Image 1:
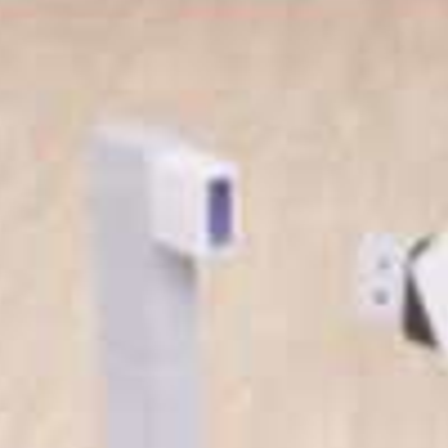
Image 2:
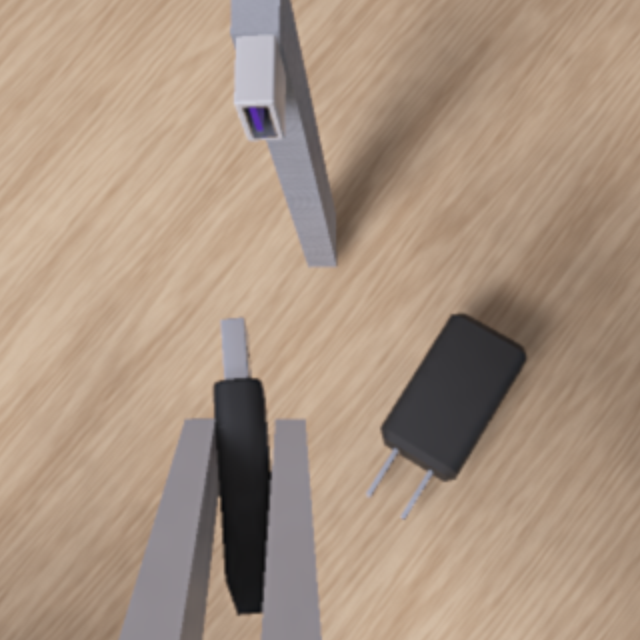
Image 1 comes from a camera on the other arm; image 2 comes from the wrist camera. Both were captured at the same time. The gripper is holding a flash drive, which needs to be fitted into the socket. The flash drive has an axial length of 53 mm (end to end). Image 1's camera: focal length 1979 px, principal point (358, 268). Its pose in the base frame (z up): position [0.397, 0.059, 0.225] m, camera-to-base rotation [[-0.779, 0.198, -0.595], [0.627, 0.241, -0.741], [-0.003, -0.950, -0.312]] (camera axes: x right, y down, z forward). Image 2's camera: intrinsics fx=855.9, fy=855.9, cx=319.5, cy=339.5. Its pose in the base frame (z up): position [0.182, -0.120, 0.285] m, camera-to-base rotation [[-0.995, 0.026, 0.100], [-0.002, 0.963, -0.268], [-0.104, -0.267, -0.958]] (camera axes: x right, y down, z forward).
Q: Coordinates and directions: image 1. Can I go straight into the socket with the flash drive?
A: No. Swing the flash drive's rear end 2° down in the image and 5° towards the camera, pivoting on its tip. Roll it 6° counterclockwise, as seen from its rear end. Shift the flash drive 4.1 mm away from the camera. Then slide it straight in.
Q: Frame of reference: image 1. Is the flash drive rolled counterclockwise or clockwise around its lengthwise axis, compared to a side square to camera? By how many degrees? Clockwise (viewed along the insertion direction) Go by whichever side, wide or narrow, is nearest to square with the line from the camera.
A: 19° counterclockwise
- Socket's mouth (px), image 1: (220, 213)
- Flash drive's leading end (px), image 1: (366, 270)
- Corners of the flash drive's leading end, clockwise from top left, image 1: (359, 234), (379, 231), (373, 306), (353, 310)
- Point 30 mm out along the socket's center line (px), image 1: (326, 254)
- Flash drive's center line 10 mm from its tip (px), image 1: (413, 285)
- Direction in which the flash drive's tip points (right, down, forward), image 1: [-0.70, -0.22, 0.68]
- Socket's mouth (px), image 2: (260, 122)
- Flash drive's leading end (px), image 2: (235, 327)
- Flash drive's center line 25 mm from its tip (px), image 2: (244, 456)
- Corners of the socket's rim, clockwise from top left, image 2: (243, 107), (267, 106), (276, 136), (254, 137)
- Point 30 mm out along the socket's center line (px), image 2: (257, 257)
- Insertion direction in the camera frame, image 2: [0.00, -0.96, 0.27]
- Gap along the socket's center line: 44.8 mm
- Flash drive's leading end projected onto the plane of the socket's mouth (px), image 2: (241, 119)
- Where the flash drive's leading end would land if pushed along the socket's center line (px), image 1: (201, 207)
